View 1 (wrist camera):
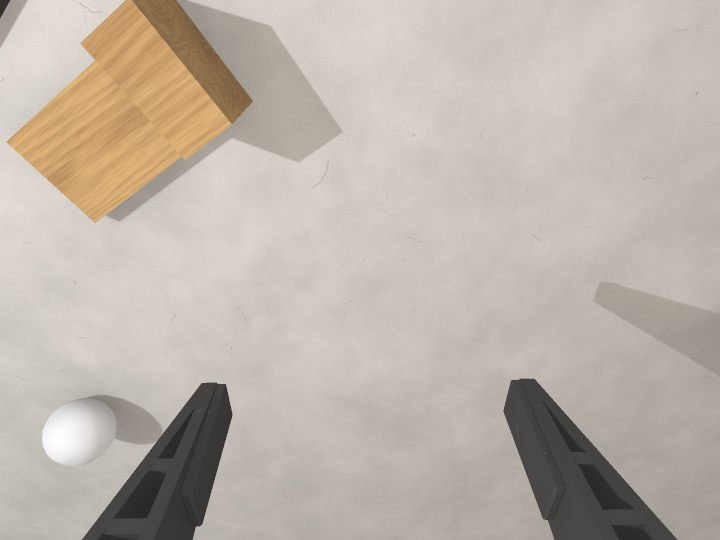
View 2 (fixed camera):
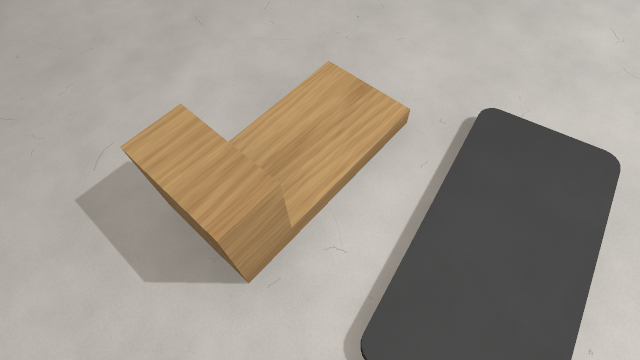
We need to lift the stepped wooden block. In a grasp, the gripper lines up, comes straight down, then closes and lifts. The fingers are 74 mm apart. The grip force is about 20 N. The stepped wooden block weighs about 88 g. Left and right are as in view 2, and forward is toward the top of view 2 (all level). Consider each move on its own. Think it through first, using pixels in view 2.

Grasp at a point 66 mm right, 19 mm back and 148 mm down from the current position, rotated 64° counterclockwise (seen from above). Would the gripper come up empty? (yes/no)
Open fingertips: [116, 242] and [186, 106]
Their height above the table: 24 mm
Way in: clear.
The fingers overlap it by 27 mm from their tips.
They meet a corner or a slope.
That's too steep for friction to hold.
Answer: yes

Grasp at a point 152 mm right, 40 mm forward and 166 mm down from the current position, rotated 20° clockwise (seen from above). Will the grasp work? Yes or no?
Open fingertips: [275, 92] and [404, 98]
Their height above the table: 6 mm
Way in: clear.
The fingers overlap it by 6 mm from their tips.
They meet a corner or a slope.
That's too steep for friction to hold.
Answer: No

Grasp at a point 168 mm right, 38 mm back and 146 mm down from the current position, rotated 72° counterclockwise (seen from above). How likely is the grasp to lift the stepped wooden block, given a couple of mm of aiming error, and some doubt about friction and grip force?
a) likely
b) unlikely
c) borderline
Open fingertips: [384, 288] and [381, 128]
Their height above the table: 26 mm
Way in: clear.
Between the pads: nothing. They close 15 mm short of it.
Answer: b
